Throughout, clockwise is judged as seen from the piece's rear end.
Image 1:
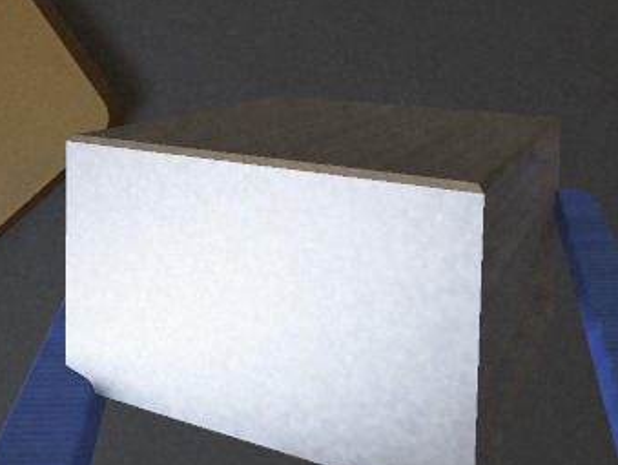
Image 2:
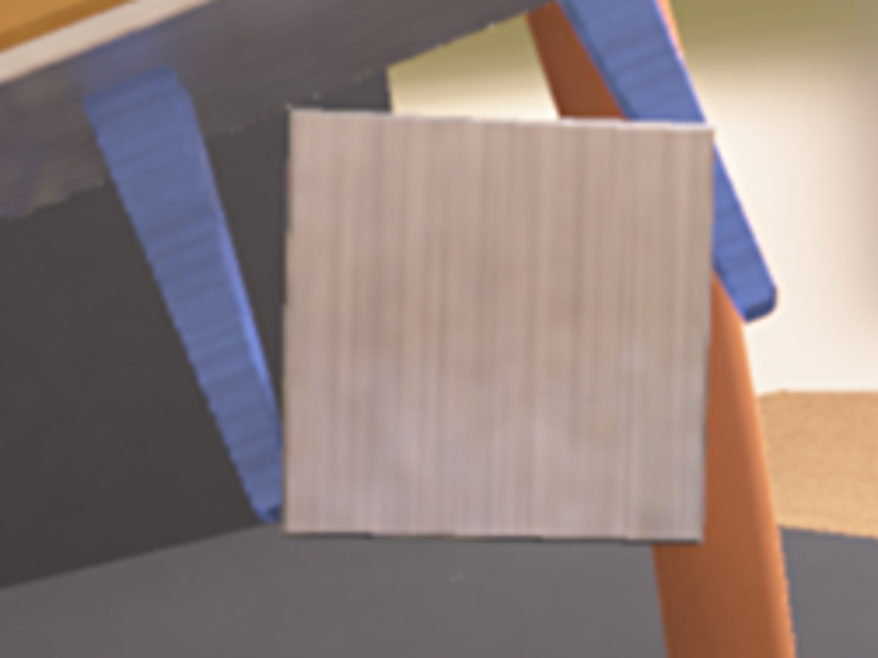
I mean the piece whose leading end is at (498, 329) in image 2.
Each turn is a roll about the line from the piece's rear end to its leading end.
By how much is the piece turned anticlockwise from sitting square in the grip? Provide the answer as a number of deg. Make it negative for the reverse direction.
24
